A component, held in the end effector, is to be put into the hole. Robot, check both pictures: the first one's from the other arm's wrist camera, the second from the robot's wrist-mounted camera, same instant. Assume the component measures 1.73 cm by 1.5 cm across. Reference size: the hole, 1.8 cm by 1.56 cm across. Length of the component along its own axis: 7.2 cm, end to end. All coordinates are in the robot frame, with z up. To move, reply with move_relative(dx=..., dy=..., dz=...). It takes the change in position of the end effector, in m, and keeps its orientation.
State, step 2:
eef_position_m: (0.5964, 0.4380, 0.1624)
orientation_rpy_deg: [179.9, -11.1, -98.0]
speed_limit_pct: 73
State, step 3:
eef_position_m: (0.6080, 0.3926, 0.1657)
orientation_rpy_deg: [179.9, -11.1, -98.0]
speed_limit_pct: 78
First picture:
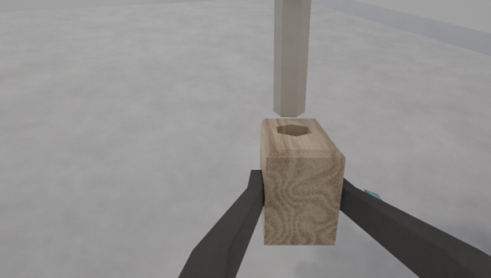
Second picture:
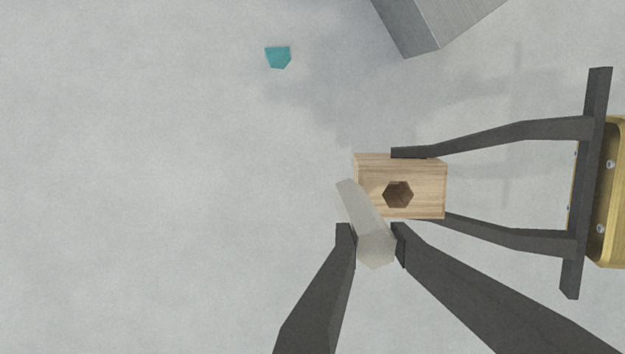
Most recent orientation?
[179.9, -11.1, -98.0]
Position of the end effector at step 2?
(0.5964, 0.4380, 0.1624)
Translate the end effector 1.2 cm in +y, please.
move_relative(dx=0.0000, dy=0.0120, dz=0.0000)
